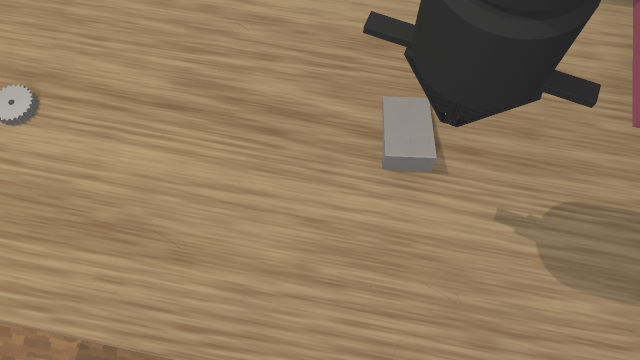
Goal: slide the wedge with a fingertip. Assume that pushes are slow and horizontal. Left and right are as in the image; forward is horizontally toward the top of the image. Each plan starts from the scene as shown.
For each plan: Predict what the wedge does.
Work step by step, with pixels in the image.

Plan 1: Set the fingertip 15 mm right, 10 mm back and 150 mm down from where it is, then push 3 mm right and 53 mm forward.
Center of mass: [407, 138]
Path: [432, 212] to [430, 158]
Looking along the push, its line passes 21 mm right of the center of mass.
Pushing on the right turns it counterclockwise.
Answer: It slides, and turns counterclockwise by about 10° (seen from above).

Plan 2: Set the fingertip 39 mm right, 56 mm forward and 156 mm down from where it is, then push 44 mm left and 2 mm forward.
Center of mass: [407, 138]
Path: [449, 149] to [402, 147]
Looking along the push, its line passes 7 mm left of the center of mass.
Pushing on the left turns it clockwise.
Answer: It slides, and turns clockwise by about 30° (seen from above).

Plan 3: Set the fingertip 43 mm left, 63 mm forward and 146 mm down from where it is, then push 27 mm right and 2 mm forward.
Center of mass: [407, 138]
Path: [364, 138] to [393, 136]
The line of the push goes through the center of mass.
That leaves almost no lever to turn it.
Answer: It slides along with almost no turn.
